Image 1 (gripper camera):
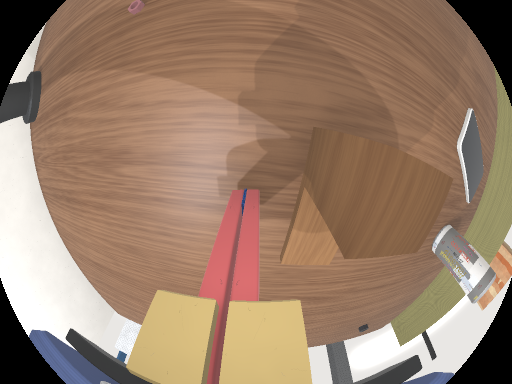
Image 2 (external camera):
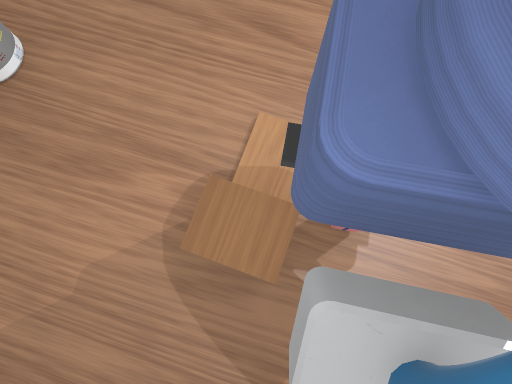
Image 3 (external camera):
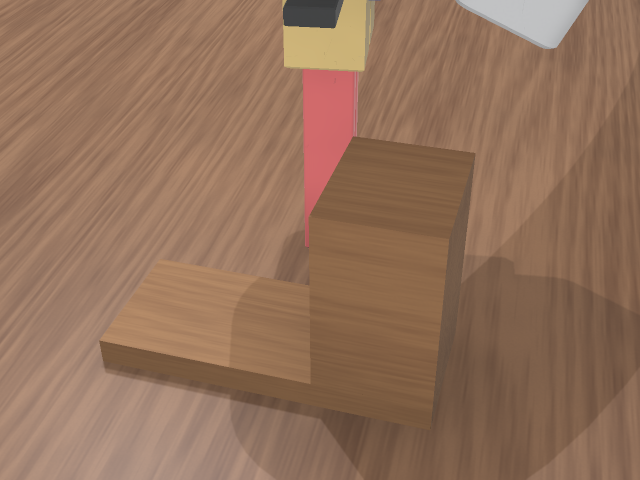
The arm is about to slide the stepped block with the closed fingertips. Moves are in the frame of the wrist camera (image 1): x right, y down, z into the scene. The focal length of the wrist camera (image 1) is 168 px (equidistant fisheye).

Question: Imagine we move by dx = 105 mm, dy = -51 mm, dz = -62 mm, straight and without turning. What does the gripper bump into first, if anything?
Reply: The stepped block
